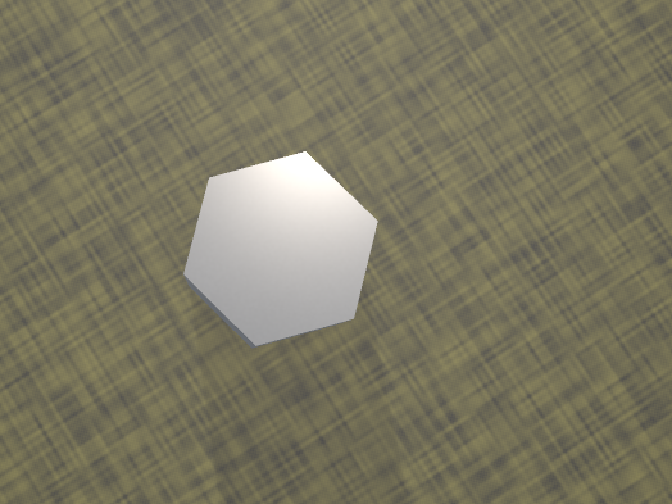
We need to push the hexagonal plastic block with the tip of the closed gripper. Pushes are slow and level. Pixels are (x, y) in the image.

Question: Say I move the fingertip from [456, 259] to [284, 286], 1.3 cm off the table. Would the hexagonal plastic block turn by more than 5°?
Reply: Yes.
